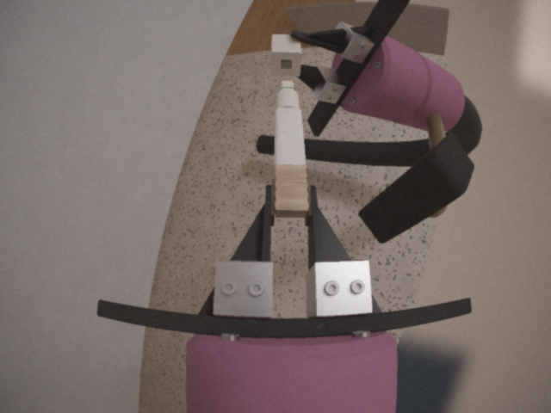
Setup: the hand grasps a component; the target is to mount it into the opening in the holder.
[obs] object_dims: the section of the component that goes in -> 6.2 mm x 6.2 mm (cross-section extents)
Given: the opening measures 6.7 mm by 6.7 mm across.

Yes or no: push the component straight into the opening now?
Yes. It's lined up and straight, so guide it straight in.
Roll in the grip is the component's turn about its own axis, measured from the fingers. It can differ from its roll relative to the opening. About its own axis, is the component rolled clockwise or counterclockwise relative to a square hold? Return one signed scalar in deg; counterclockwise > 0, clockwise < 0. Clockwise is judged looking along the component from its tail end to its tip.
0
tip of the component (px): [286, 85]
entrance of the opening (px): [286, 64]
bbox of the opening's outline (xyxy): [279, 59, 292, 69]
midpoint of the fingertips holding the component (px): [289, 187]
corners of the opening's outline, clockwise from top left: [280, 59], [292, 60], [291, 69], [279, 69]
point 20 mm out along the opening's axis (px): [286, 84]
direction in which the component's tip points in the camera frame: [0.01, -0.91, 0.42]
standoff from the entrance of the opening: 20.7 mm
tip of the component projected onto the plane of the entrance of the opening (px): [286, 64]
